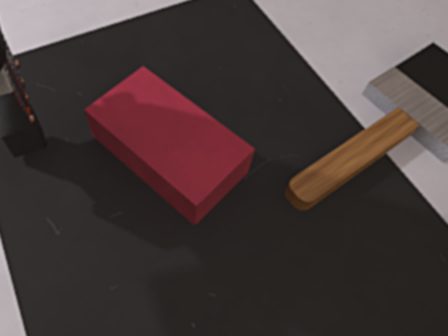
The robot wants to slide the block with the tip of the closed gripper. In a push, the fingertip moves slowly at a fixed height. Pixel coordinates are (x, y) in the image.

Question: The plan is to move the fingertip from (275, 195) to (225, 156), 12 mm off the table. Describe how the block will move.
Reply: It slides, and turns counterclockwise by about 5° (seen from above).
